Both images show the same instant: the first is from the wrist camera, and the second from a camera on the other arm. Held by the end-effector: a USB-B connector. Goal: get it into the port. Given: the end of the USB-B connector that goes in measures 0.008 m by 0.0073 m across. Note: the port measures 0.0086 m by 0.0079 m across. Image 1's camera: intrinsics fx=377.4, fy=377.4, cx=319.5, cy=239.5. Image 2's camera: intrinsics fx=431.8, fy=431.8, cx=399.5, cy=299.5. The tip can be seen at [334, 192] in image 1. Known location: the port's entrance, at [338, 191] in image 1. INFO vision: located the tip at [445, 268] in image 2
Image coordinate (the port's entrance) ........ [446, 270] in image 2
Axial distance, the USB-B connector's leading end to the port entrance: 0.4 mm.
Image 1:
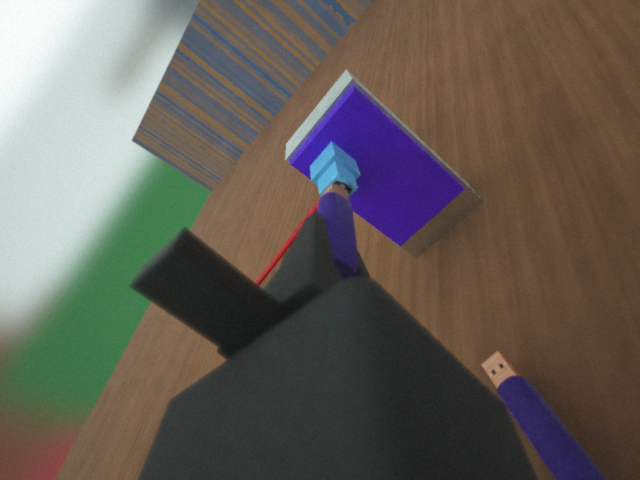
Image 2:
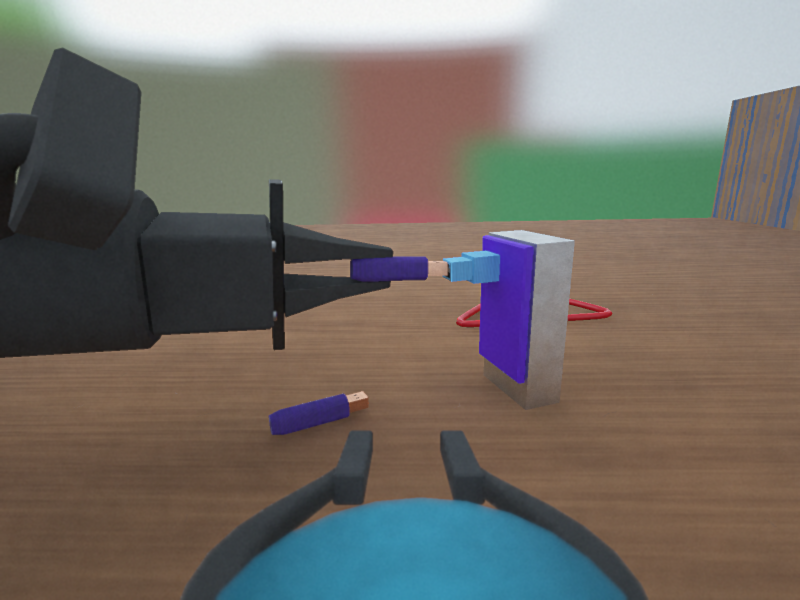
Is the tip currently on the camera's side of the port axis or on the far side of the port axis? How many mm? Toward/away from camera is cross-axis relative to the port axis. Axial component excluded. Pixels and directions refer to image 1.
0 mm
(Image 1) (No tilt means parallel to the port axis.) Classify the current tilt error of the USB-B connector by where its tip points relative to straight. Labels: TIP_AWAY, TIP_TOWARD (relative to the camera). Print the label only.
TIP_AWAY
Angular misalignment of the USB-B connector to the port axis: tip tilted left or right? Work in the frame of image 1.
right
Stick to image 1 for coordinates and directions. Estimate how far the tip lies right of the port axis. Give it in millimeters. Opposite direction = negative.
-2
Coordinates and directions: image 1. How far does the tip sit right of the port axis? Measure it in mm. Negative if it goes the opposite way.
-2
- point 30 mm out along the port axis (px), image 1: [346, 230]
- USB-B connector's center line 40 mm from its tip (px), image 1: [336, 246]
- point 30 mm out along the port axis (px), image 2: [396, 275]
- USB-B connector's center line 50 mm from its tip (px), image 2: [358, 269]
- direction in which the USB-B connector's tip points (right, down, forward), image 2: [0.95, -0.03, 0.31]
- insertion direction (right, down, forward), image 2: [0.94, -0.11, 0.31]
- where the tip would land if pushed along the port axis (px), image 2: [445, 268]
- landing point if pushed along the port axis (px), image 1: [334, 192]
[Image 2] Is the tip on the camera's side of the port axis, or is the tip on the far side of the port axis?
far side
